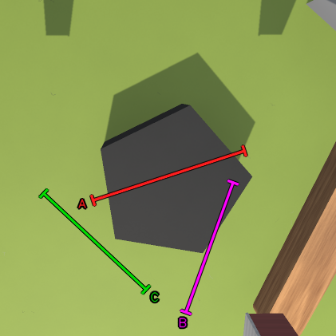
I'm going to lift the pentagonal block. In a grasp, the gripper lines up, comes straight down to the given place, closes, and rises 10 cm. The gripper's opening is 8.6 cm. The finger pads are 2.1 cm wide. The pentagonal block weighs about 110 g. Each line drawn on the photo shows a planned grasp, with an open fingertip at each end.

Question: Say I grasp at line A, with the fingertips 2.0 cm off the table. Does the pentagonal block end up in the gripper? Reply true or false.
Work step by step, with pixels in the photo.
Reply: Open fingertips: [93, 200] and [244, 150]
Way in: clear.
The fingers overlap it by 1.0 cm from their tips.
Width at the pads: 7.5 cm
Once gripped, the pads press on it about 20° from head-on.
Weight: about 110 g
Center of mass: [169, 180], 0.4 cm horizontally from the middle of where it's gripped
The pads can hold that.
Answer: true
